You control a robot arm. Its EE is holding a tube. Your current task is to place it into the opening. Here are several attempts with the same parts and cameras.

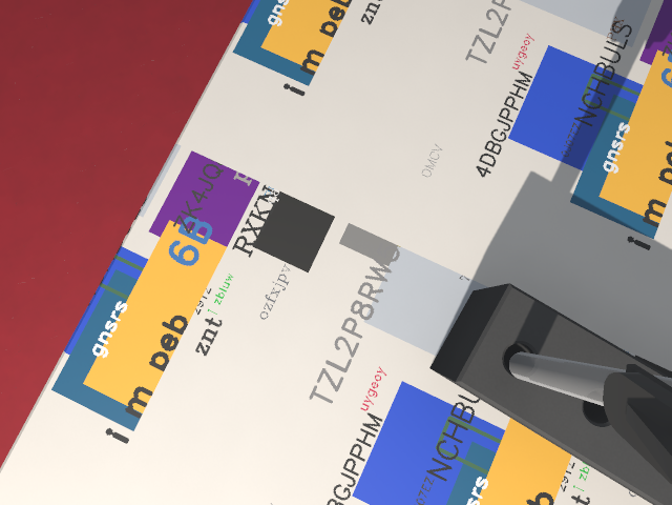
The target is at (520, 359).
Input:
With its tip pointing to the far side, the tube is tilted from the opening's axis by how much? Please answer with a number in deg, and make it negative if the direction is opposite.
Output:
0
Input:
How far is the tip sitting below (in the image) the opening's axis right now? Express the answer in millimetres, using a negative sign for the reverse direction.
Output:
1.8
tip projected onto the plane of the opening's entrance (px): (518, 364)

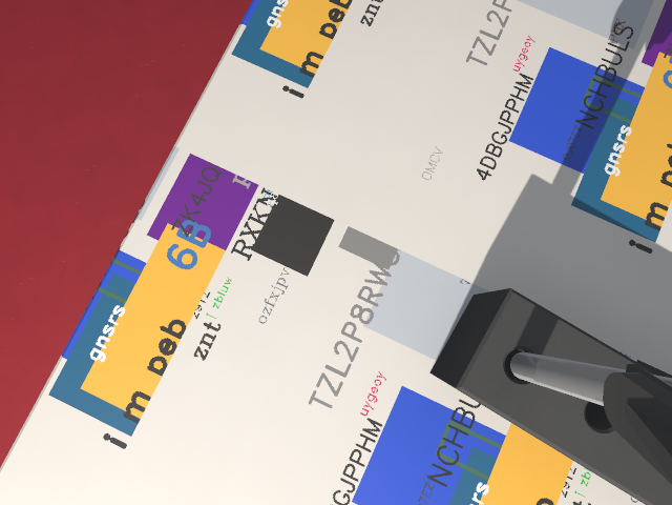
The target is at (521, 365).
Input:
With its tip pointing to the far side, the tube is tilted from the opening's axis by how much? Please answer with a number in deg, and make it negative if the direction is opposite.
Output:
0
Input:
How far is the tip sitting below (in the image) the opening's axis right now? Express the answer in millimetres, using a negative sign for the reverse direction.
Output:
0.0
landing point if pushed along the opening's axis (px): (521, 365)

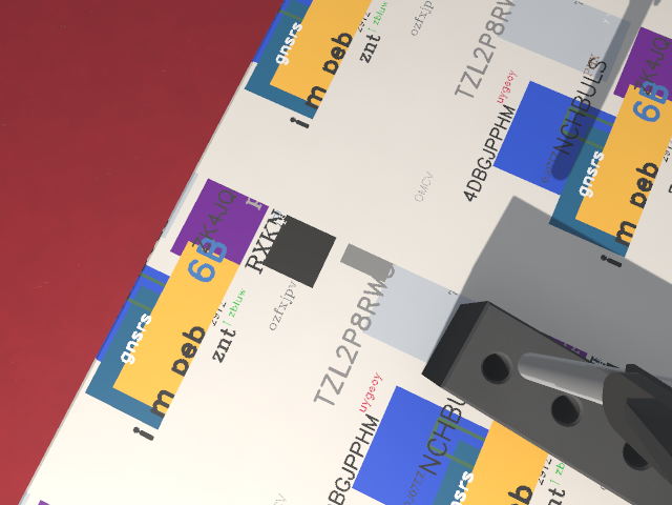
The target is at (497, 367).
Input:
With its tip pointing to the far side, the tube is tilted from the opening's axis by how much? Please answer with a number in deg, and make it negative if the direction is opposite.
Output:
1
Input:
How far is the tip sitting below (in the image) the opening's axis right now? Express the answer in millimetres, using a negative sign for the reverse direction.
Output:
-3.7
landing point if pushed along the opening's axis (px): (503, 359)

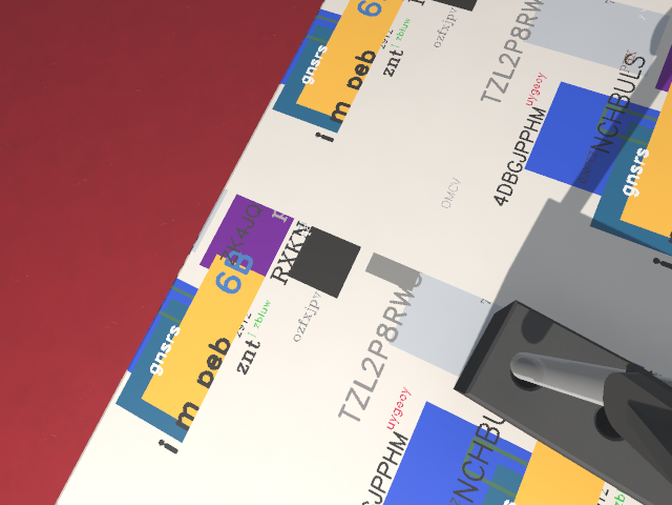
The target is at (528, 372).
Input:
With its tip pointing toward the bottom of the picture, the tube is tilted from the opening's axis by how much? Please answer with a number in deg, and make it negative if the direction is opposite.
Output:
-6
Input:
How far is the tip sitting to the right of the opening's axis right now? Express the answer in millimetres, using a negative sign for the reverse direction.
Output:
-4.0
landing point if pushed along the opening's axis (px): (515, 365)

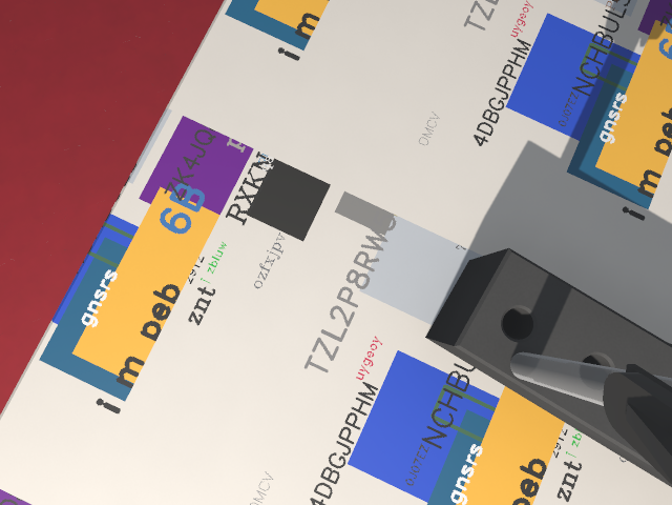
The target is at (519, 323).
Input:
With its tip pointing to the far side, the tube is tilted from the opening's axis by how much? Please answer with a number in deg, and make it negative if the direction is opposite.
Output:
2
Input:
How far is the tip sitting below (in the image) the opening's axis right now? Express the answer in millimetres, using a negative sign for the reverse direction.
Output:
13.1
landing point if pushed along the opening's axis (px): (522, 365)

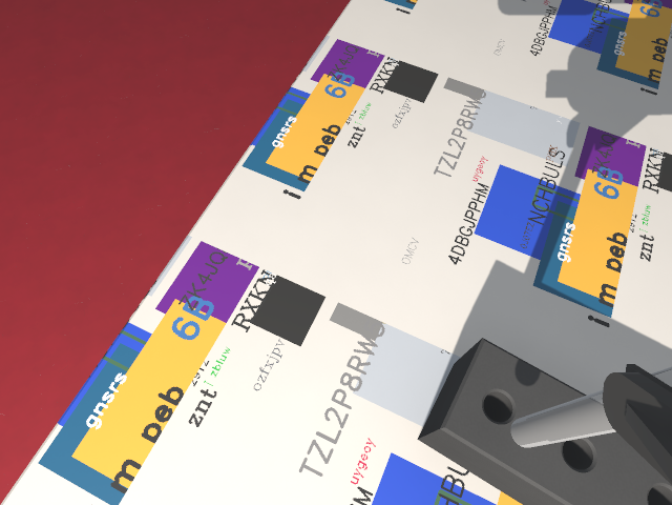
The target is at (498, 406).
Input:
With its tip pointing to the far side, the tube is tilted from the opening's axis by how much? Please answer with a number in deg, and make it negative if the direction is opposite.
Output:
0
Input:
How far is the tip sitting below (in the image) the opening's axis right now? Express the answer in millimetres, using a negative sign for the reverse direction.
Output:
10.0
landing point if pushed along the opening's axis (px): (503, 437)
